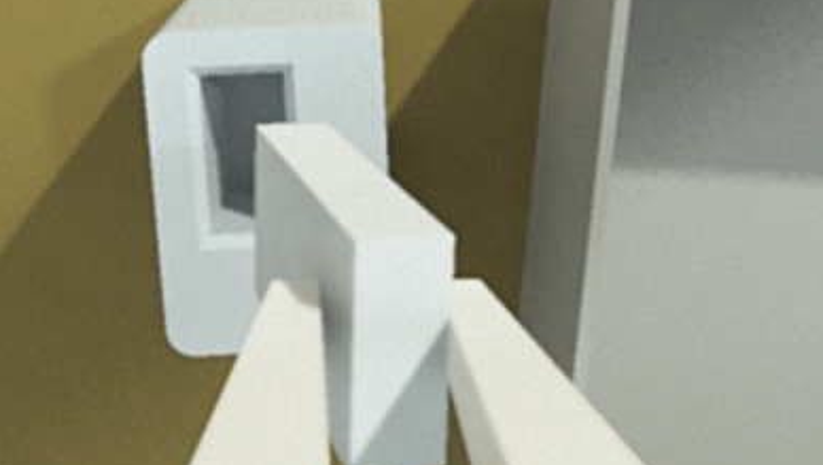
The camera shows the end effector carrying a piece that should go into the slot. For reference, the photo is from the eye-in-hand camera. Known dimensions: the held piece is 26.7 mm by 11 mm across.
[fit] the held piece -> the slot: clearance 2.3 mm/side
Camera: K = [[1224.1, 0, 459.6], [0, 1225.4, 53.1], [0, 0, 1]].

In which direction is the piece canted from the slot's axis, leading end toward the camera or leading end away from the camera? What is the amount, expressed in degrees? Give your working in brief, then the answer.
Leading end at (289, 207)
50 mm back along its center line: (370, 314)
If it were straight, that would be at (263, 349)
The difference has a component of 51.4 px toward the camera
At about 7.82 px/mm, that's 51.4 / 7.82 = 6.6 mm
Its back end leans asin(6.6 / 50) = 8° that way, so its leading end points away from the camera
=> 8 degrees away
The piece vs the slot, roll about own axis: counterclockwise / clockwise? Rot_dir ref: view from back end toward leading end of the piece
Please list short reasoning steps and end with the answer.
Across its leading end, its midline runs from (255, 208) to (324, 205)
Matched to the slot, that would run from (255, 211) to (323, 202)
So it's rolled about 5° clockwise
=> clockwise
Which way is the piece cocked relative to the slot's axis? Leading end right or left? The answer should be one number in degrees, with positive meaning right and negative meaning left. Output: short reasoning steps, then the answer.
Leading end at (289, 207)
50 mm back along its center line: (370, 314)
If it were straight, that would be at (263, 349)
The difference has a component of 95.1 px right
At about 8.36 px/mm, that's 95.1 / 8.36 = 11.4 mm
Its back end leans asin(11.4 / 50) = 13° that way, so its leading end points left
=> -13
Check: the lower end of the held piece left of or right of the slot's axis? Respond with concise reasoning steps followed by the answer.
Leading end at (289, 207), slot at (245, 157)
Gap along the axis ≈ 35.1 mm
Pushed straight in, it lands at (301, 143)
Its miss has a component of 50.8 px right
Scale that way ≈ 5.41 px/mm
Offset = 50.8 / 5.41 = 9.4 mm
=> right
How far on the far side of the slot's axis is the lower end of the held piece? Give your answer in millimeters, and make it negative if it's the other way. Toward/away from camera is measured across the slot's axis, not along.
-5.3
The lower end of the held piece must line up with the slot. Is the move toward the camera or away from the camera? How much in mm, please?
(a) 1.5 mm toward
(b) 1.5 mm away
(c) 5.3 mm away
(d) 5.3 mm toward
c
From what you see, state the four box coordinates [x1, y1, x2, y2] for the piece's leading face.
[254, 123, 325, 290]
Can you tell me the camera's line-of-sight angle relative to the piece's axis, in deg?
19
